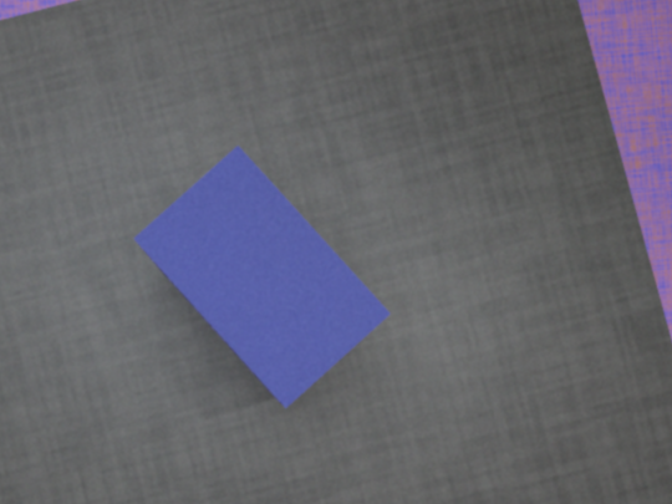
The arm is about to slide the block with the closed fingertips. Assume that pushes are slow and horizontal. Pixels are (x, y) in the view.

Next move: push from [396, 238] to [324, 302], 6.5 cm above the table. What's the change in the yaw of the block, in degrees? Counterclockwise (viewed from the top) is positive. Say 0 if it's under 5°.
-16
